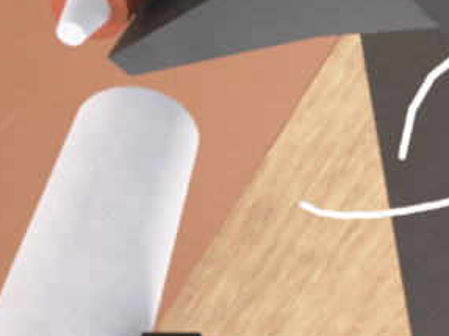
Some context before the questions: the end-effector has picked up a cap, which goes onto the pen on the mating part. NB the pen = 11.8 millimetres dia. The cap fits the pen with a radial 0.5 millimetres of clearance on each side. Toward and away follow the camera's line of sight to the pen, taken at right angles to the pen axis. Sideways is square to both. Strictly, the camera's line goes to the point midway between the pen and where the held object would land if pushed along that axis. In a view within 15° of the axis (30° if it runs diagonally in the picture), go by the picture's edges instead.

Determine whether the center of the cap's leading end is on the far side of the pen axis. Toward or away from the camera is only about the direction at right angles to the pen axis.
yes
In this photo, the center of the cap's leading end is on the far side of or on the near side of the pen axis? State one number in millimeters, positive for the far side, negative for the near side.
7
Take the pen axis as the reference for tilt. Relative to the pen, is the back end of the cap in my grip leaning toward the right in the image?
Yes
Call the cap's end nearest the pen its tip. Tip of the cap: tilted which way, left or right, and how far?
5° to the left
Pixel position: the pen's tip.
(70,33)
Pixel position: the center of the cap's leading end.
(137,133)
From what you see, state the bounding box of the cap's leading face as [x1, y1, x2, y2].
[75, 85, 198, 177]
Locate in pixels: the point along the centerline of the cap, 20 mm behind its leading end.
(104,232)
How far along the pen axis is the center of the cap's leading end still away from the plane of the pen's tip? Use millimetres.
4 mm
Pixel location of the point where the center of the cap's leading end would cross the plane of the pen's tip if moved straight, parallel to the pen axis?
(145,116)
